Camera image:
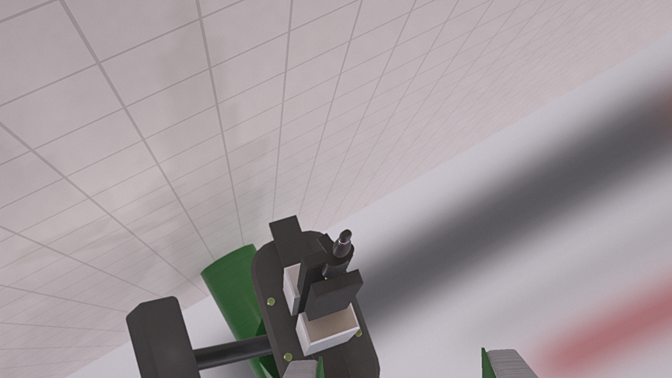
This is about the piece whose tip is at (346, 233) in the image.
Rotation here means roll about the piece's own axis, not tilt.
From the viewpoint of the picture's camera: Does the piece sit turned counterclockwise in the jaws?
Yes
